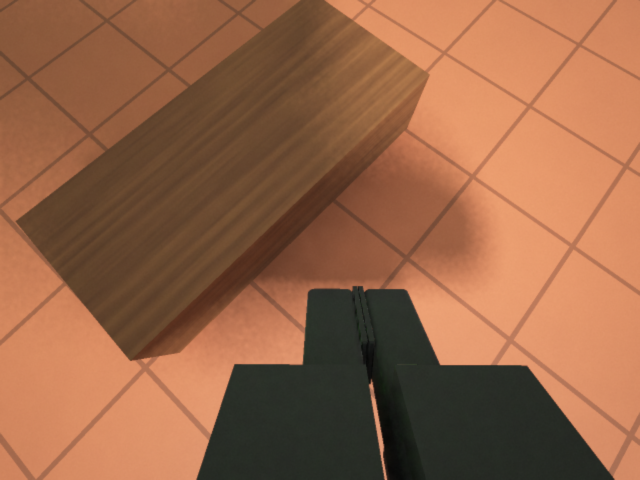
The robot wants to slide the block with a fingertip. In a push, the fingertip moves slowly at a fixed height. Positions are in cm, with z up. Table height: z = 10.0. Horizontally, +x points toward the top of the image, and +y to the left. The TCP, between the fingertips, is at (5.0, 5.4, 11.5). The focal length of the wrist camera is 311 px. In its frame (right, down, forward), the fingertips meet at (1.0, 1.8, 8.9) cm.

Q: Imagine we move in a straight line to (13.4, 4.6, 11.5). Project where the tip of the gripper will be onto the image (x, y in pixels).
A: (370, 66)

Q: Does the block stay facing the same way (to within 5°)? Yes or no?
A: No
